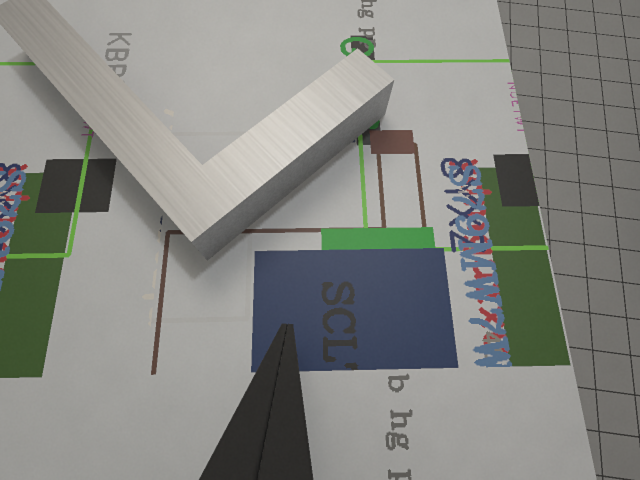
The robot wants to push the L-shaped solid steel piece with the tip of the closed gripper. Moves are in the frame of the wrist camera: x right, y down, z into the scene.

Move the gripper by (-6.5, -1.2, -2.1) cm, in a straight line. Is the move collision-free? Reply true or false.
true

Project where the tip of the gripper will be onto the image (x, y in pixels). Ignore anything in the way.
(83, 314)

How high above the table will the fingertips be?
3.3 cm

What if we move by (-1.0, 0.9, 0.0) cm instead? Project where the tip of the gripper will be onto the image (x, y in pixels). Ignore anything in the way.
(262, 358)
